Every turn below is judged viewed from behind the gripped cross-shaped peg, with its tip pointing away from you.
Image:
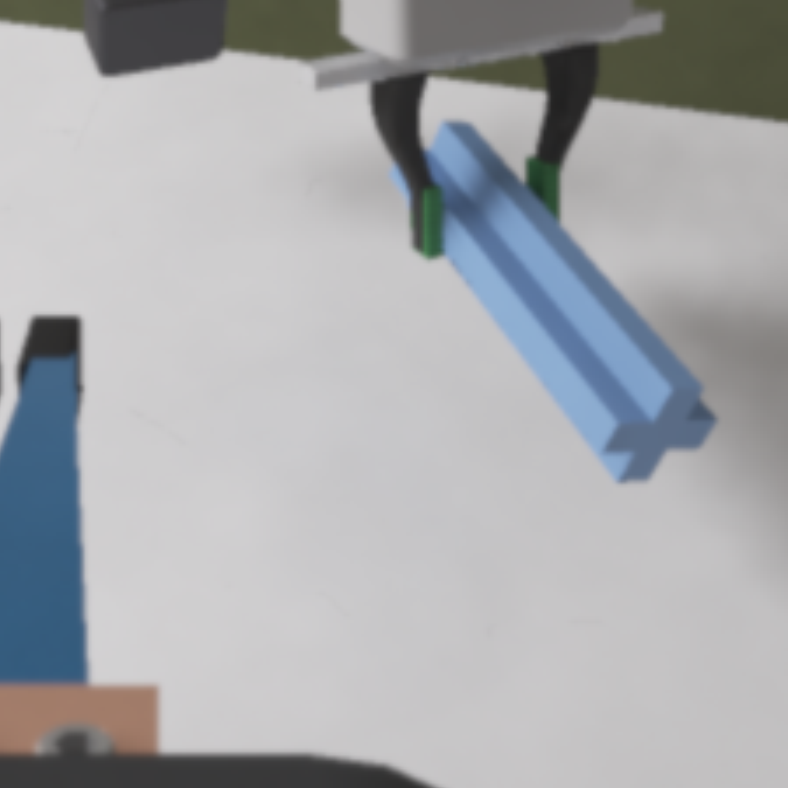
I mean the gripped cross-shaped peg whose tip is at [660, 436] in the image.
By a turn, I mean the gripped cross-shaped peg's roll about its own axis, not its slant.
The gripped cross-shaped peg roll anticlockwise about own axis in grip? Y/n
Yes
